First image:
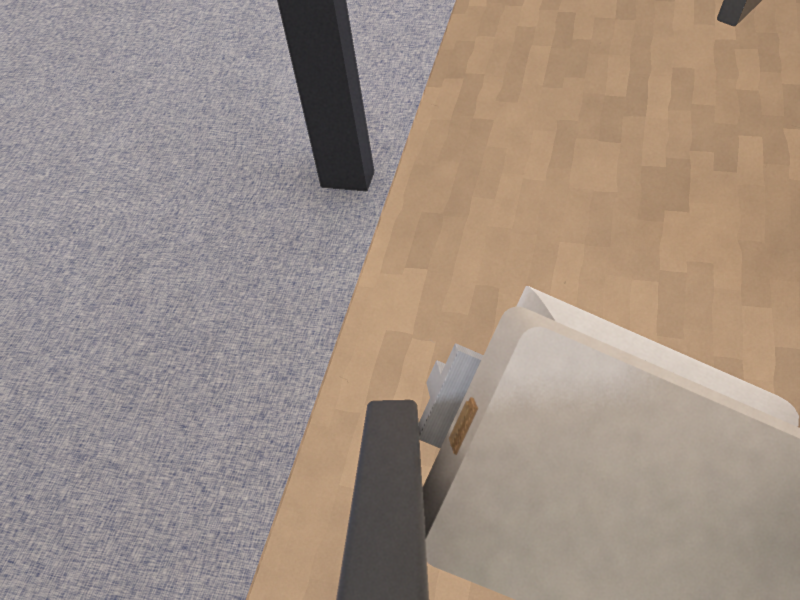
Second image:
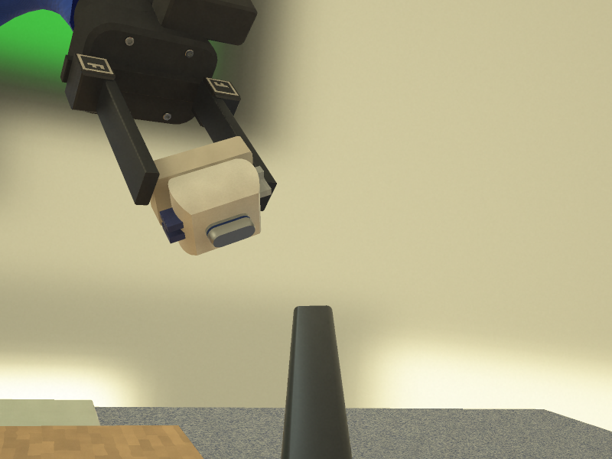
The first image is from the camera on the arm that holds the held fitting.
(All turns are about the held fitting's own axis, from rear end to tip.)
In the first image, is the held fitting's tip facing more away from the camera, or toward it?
Away
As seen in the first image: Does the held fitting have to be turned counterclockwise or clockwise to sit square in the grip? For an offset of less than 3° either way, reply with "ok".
Counterclockwise
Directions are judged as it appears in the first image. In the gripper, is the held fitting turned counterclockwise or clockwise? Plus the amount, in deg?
Clockwise, 25°
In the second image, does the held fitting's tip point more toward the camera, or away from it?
Toward
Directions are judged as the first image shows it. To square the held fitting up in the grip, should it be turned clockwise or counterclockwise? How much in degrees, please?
Counterclockwise, 25°
